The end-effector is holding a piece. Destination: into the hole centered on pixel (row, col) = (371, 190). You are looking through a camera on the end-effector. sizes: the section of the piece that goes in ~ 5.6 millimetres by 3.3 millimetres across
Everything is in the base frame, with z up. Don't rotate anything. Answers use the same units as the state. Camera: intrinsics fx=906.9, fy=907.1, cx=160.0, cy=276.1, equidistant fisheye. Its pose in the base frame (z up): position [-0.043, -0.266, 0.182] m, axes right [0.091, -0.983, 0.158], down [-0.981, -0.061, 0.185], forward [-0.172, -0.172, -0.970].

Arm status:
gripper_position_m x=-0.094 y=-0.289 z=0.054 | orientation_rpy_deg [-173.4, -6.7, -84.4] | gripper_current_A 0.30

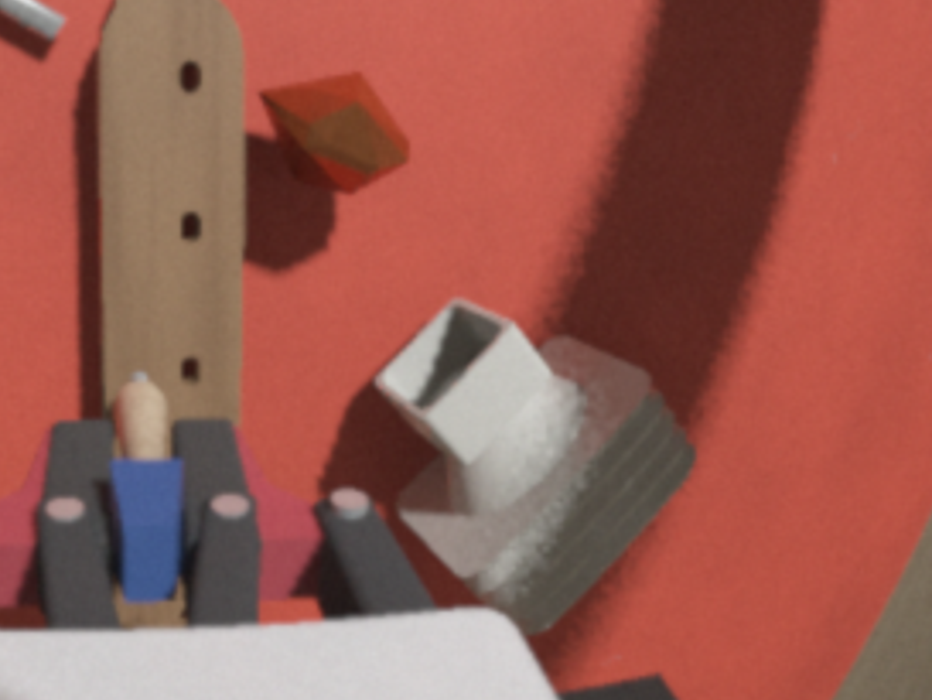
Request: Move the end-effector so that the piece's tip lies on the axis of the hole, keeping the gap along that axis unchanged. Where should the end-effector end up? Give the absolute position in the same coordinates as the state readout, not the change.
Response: x=-0.093 y=-0.301 z=0.054

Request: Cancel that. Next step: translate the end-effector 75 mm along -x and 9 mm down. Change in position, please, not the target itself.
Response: x=-0.075 y=0.000 z=-0.009
